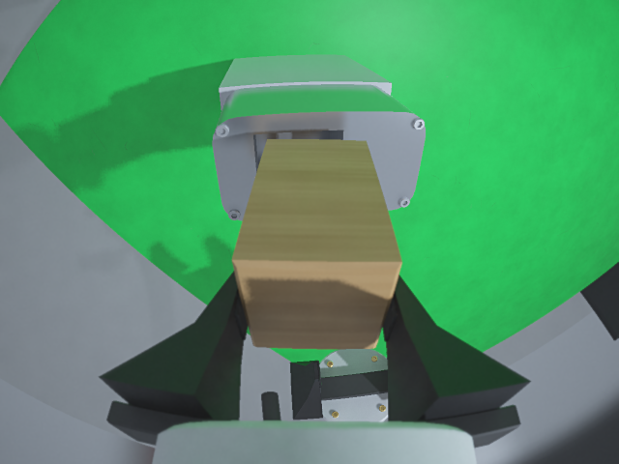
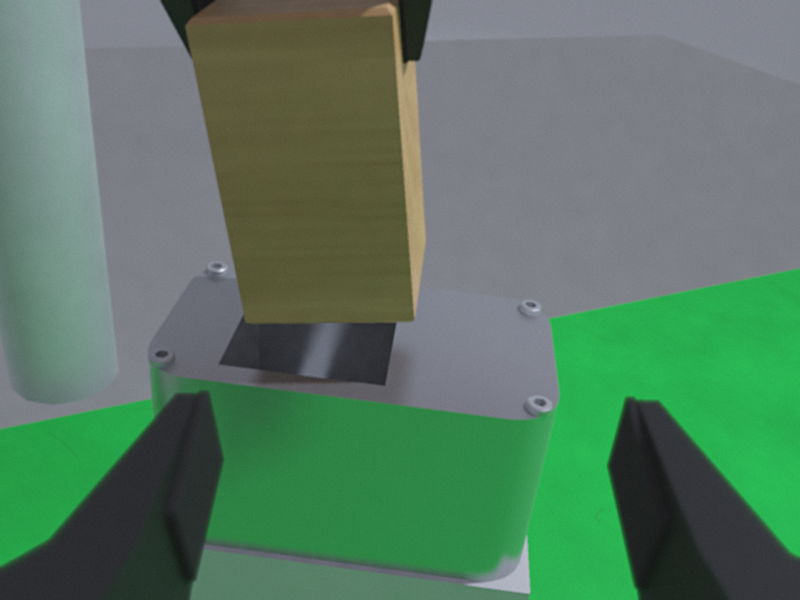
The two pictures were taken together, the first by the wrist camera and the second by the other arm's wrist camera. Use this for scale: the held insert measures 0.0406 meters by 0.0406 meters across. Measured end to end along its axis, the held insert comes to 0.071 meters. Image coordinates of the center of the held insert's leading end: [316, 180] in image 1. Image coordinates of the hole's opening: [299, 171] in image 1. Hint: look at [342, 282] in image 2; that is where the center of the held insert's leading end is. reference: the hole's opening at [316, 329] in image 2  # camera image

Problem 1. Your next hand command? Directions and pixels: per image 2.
Tilt the held insert's rear end 9.1° to the right, pivoting on its leading end. Move the held insert 6 mm to the left and 2 mm nearer to the camera. Then guide it straight in.
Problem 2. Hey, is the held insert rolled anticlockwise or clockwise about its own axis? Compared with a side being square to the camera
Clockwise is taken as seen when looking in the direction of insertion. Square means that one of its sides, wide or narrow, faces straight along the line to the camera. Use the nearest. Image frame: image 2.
Clockwise
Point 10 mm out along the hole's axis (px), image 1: [302, 181]
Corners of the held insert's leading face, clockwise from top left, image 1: [270, 140], [362, 142], [355, 215], [275, 214]
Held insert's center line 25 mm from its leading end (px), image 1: [316, 214]
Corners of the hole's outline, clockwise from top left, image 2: [259, 282], [400, 300], [385, 385], [218, 364]
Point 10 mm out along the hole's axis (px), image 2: [318, 297]
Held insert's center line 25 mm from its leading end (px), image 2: [331, 193]
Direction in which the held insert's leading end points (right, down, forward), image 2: [0.07, 0.85, 0.52]
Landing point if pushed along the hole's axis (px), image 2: [339, 327]
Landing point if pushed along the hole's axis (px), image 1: [311, 166]
